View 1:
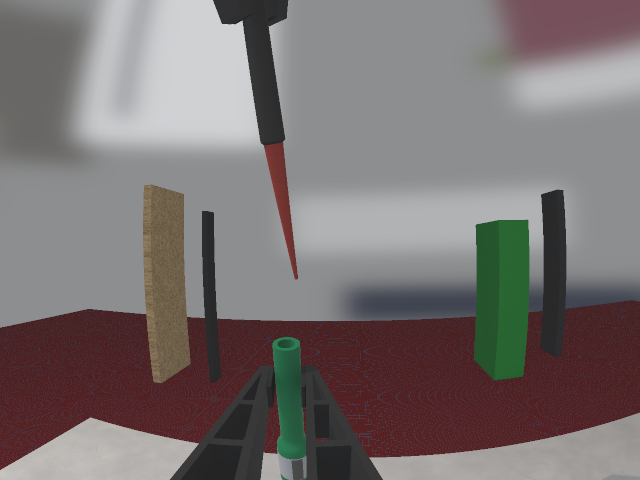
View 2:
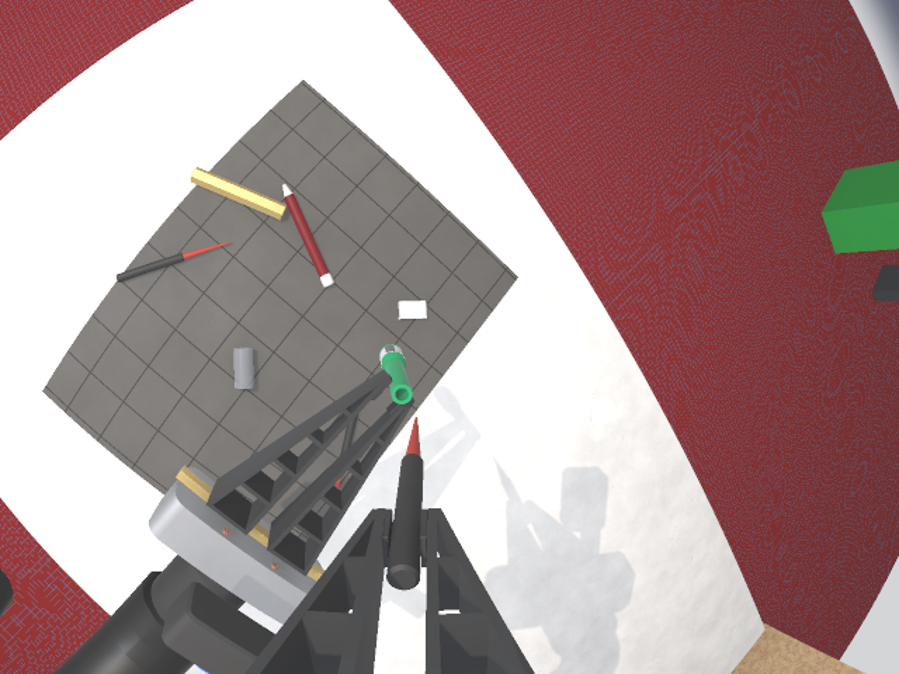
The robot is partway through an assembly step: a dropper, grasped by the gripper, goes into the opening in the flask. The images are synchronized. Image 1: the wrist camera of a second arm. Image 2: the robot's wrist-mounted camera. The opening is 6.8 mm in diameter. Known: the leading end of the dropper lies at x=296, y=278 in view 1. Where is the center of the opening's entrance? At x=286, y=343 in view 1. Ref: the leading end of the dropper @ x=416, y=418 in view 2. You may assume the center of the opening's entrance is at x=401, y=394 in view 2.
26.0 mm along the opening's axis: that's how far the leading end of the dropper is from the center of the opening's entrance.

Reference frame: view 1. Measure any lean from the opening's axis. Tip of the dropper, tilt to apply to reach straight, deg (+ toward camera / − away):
4°
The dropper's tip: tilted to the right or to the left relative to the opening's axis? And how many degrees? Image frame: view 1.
8° right
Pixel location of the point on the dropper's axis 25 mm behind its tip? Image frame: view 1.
x=284, y=211
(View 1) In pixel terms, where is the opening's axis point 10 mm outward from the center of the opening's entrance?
x=284, y=320
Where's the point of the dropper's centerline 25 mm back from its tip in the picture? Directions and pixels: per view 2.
x=414, y=439
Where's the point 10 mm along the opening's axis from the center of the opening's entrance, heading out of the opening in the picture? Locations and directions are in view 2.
x=403, y=401
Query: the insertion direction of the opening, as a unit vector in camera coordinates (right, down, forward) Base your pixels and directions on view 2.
[-0.18, -0.22, 0.96]
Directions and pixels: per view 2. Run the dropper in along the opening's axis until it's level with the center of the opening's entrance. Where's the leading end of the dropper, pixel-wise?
x=410, y=399
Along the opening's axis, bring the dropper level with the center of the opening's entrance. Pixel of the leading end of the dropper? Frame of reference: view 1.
x=298, y=342
